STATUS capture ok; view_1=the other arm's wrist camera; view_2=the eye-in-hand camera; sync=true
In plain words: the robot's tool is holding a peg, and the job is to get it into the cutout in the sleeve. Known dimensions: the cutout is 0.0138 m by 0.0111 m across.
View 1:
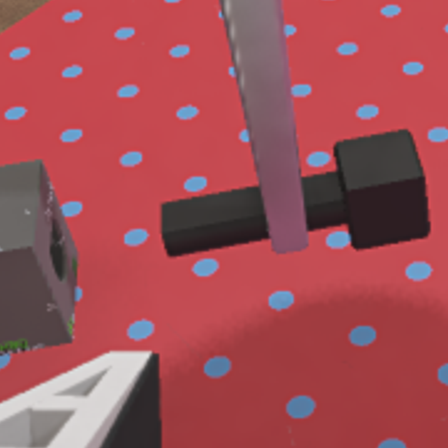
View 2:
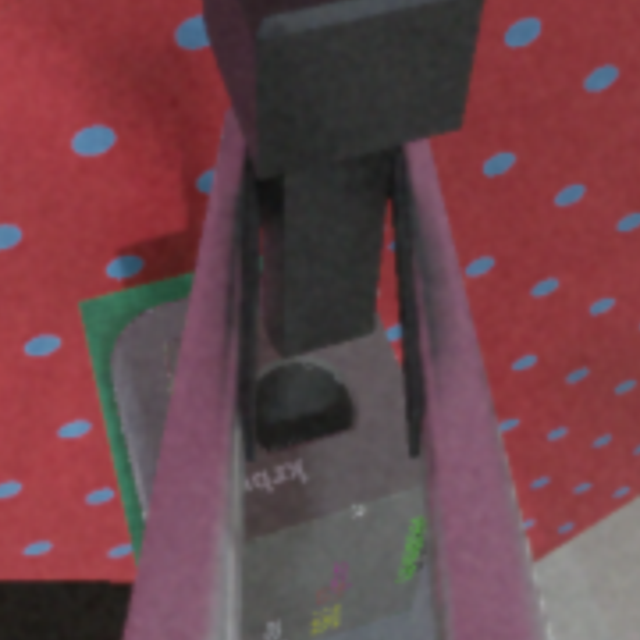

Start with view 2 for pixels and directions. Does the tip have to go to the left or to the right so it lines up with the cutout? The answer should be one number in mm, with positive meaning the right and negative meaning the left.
-1.7

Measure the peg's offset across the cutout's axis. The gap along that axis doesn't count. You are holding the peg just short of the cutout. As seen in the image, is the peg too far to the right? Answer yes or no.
Yes

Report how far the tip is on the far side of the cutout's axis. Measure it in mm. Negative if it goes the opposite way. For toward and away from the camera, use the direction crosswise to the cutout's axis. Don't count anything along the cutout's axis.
-0.9
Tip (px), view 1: [164, 230]
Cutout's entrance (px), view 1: [57, 250]
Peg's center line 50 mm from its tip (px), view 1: [387, 188]
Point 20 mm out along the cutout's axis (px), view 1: [148, 234]
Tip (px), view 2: [319, 319]
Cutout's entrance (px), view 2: [300, 408]
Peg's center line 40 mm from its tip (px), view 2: [328, 82]
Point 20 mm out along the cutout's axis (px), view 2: [304, 329]
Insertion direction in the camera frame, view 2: [-0.04, 0.66, 0.75]
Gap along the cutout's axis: 23.8 mm
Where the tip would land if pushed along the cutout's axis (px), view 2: [312, 415]
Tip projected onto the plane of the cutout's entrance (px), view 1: [55, 249]

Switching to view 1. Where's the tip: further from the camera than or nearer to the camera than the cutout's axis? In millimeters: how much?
Nearer, 1.9 mm

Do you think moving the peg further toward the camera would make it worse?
Yes
